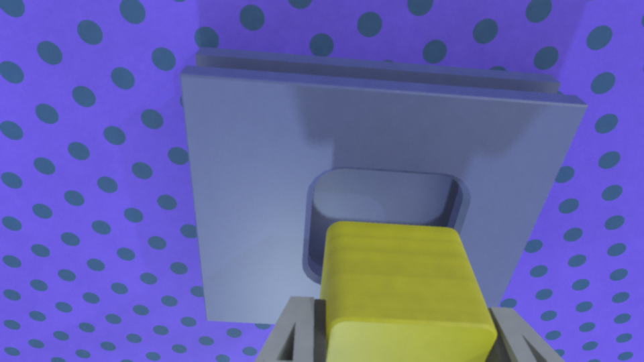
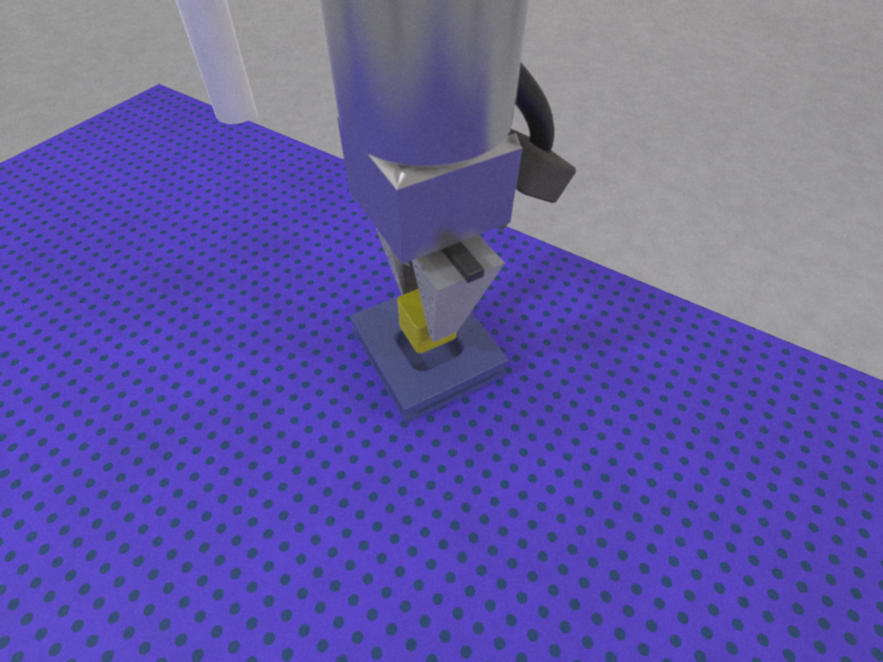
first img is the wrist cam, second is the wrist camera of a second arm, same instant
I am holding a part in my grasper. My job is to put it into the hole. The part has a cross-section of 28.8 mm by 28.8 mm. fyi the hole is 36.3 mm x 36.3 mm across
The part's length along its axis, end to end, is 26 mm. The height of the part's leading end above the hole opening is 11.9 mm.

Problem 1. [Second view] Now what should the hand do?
It's lined up and straight, so slide it straight in.
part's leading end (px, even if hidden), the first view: (384, 271)
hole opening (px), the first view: (381, 235)
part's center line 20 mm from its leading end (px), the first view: (396, 346)
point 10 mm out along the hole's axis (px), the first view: (386, 263)
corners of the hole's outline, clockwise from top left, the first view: (314, 169), (471, 180), (436, 289), (305, 282)
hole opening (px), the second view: (429, 341)
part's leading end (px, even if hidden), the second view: (427, 330)
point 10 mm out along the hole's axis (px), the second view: (428, 332)
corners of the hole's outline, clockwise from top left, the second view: (392, 333), (439, 313), (466, 350), (417, 373)
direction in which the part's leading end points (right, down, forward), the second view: [0.00, 0.61, 0.79]
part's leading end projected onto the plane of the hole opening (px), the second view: (427, 341)
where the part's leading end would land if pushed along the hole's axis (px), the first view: (379, 237)
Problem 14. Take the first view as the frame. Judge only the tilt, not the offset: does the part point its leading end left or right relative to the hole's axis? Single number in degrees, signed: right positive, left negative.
0
